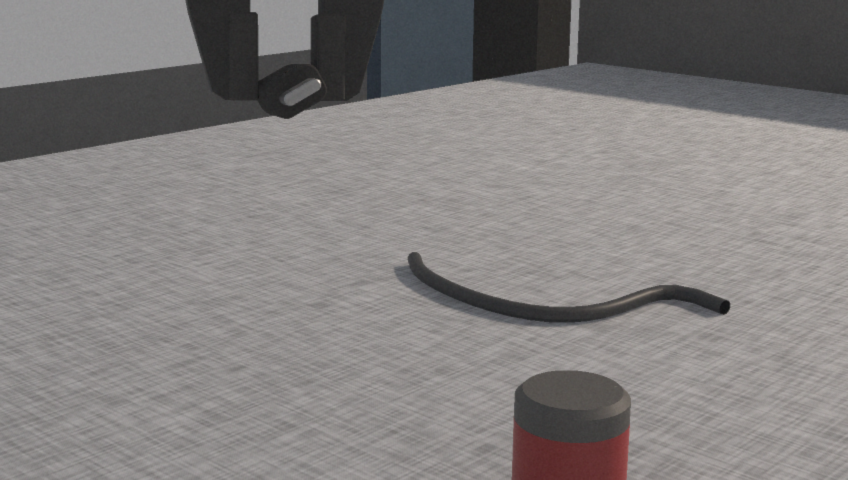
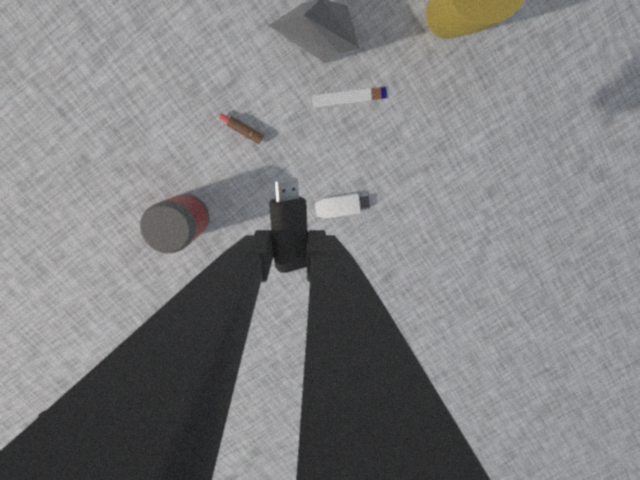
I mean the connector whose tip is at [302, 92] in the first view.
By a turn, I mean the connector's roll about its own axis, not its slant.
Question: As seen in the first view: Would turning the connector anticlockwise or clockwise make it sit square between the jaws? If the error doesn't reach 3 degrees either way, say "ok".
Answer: Clockwise
